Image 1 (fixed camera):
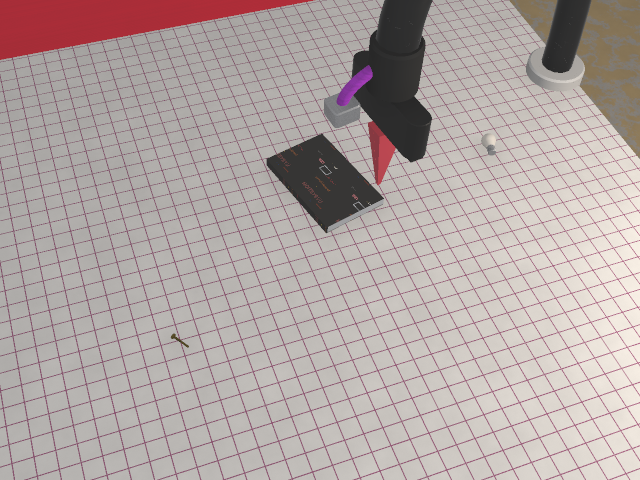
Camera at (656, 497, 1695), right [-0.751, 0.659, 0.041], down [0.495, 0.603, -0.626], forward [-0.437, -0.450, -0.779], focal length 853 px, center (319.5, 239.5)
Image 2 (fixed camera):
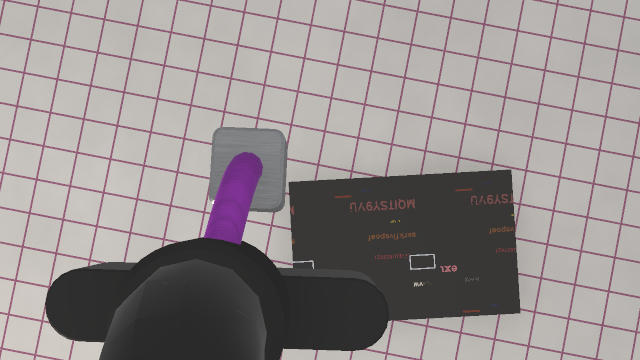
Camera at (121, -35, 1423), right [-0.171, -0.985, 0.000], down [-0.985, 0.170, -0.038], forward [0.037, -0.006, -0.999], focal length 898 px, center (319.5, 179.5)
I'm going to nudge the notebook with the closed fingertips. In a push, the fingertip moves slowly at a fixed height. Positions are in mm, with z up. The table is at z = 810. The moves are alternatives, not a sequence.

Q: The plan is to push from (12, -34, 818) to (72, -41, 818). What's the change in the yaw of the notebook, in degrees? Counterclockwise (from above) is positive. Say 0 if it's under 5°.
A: -13

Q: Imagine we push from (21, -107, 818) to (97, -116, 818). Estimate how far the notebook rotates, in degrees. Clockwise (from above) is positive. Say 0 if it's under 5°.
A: -29

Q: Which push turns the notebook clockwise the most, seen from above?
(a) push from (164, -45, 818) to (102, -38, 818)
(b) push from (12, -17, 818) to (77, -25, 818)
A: (b)

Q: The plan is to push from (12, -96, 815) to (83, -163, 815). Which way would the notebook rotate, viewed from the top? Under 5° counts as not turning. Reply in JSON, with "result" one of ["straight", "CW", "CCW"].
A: {"result": "CCW"}

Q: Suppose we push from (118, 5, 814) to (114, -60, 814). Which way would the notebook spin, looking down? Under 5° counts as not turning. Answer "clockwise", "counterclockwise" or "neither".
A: clockwise

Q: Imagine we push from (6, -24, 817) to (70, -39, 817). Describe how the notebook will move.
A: It slides, and turns clockwise by about 10° (seen from above).

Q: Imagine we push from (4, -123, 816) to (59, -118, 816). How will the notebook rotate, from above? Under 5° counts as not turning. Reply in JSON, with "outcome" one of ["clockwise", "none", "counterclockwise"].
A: {"outcome": "counterclockwise"}

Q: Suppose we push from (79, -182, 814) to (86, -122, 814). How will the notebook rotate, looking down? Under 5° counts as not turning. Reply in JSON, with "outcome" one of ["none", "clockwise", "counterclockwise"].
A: {"outcome": "none"}

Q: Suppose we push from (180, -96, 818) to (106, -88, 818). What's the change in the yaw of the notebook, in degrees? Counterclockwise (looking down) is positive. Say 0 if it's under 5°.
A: 0

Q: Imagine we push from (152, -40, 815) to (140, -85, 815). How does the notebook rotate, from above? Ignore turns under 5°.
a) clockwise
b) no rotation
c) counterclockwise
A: b
